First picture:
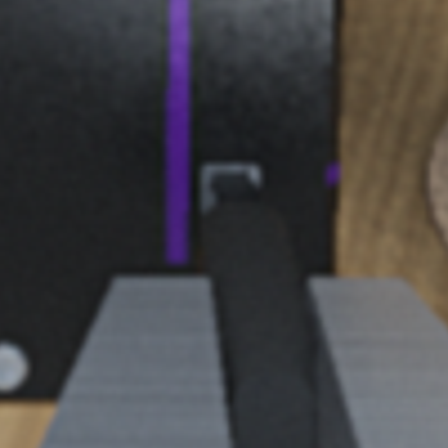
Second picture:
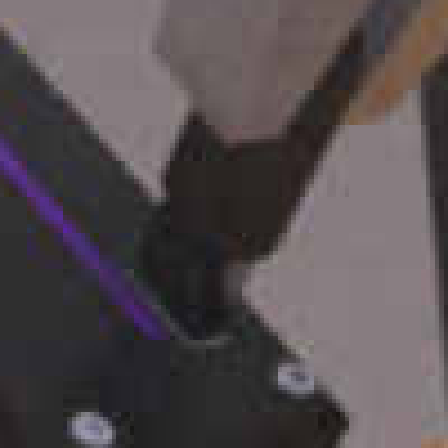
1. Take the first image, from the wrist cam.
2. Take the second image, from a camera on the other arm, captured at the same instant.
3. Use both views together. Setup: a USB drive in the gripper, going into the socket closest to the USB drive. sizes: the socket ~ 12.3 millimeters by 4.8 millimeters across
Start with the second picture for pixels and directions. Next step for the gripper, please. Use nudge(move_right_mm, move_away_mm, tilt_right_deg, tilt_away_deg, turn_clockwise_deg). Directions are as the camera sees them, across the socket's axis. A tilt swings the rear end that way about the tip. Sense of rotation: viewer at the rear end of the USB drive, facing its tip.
nudge(0.0, 0.0, 0, 0, 0)
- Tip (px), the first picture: (230,226)
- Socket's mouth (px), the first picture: (229,226)
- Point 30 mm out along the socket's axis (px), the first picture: (259,377)
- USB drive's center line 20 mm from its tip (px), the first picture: (247,317)
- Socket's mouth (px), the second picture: (174,305)
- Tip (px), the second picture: (174,304)
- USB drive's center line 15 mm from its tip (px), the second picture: (225,195)
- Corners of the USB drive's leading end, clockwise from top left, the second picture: (128,271), (158,265), (221,337), (191,344)
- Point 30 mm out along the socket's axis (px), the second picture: (282,77)
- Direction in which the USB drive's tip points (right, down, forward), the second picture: [-0.34, 0.65, 0.68]
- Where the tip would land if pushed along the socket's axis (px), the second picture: (174,305)
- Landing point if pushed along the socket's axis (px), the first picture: (229,225)
